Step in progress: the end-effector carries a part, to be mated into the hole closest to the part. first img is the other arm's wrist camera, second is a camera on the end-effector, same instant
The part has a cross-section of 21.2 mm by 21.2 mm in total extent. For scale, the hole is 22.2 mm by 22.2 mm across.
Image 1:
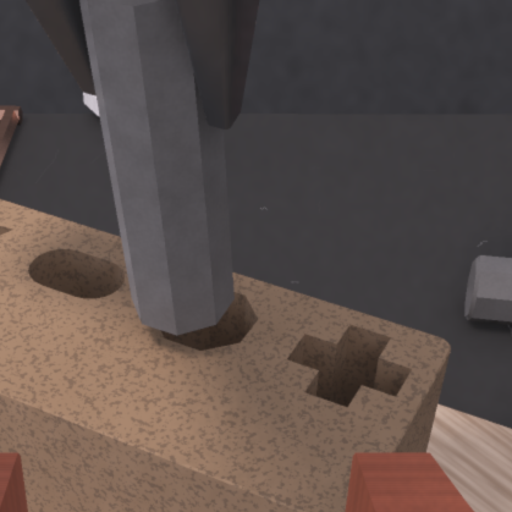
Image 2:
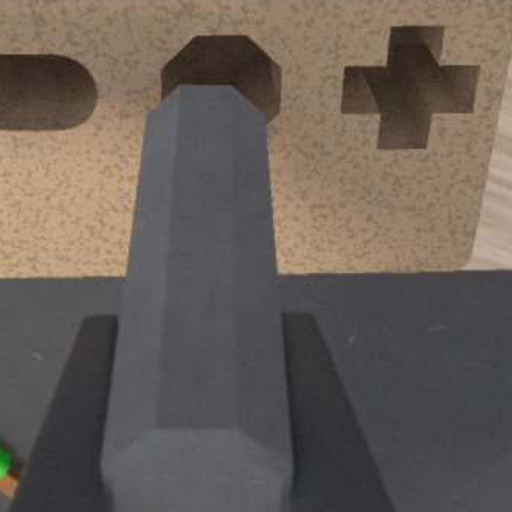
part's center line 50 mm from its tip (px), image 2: x=200, y=336
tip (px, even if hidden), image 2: x=206, y=132
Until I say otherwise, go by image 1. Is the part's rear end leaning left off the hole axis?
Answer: yes
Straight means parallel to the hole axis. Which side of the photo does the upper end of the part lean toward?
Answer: The left.
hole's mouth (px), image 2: x=221, y=91
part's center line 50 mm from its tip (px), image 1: x=158, y=98
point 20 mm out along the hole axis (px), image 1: x=205, y=242
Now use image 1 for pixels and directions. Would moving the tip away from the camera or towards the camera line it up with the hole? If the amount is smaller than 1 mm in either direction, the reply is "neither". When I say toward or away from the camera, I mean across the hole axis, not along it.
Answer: away
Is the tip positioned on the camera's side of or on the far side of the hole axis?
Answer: camera's side
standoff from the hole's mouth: 6 mm
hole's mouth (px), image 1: x=205, y=316
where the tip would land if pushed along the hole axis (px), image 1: x=183, y=325
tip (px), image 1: x=183, y=302
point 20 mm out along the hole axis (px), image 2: x=224, y=143
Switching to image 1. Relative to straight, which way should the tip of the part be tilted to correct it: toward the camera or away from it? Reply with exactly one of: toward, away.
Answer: toward
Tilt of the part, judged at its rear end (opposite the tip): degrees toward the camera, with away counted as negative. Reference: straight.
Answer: 4°
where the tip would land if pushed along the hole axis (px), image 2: x=205, y=116
